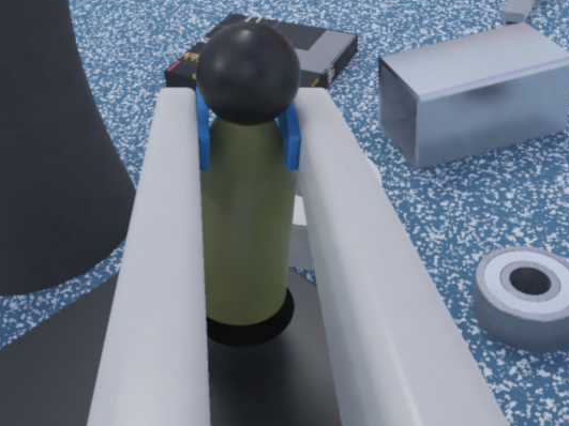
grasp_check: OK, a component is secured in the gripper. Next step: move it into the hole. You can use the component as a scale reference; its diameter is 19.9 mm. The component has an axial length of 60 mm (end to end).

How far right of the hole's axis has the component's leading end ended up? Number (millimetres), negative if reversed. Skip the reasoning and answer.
-0.9
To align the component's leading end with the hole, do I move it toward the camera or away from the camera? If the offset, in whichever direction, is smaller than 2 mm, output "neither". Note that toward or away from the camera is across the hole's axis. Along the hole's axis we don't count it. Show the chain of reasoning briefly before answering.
Leading end at [236, 289], hole at [243, 306]
Gap along the axis ≈ 11.3 mm
Pushed straight in, it lands at [241, 327]
Its miss has a component of 20.3 px toward the camera
Scale that way ≈ 3.58 px/mm
Offset = 20.3 / 3.58 = 5.7 mm
Answer: Away
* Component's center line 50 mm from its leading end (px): [247, 79]
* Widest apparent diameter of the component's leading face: 93 px
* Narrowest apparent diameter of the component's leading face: 67 px
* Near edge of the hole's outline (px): [248, 346]
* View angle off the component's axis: 44°
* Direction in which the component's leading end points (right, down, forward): [0.00, 0.85, 0.53]
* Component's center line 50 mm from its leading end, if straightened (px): [210, 81]
